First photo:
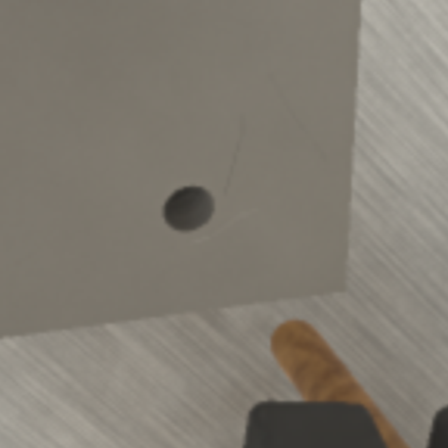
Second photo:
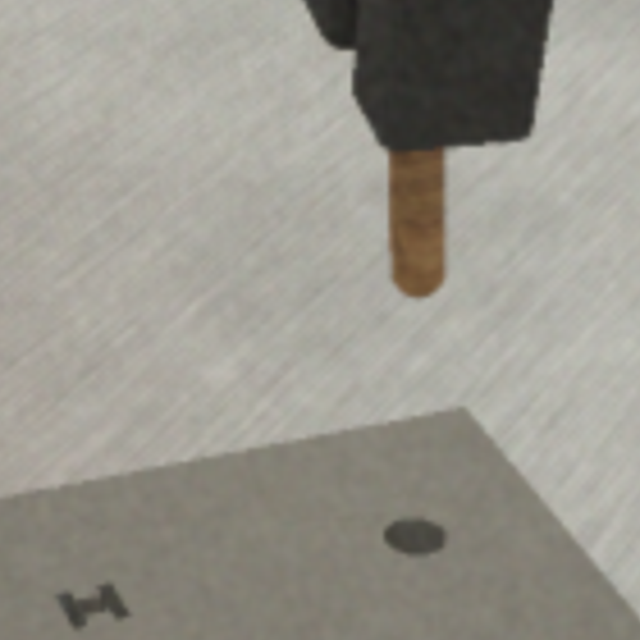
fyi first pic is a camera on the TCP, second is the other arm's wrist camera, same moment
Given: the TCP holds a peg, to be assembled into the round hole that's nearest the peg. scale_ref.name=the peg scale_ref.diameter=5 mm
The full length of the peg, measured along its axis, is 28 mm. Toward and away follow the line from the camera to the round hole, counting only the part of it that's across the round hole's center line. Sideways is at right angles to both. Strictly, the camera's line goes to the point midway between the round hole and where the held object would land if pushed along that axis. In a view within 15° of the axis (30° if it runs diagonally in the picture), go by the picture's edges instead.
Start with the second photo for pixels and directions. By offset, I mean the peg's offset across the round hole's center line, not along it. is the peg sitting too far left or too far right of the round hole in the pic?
too far left

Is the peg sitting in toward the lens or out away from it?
out

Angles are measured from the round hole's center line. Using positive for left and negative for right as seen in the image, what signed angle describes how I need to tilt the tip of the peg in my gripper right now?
5°

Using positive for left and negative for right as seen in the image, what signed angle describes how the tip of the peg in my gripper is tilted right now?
-5°
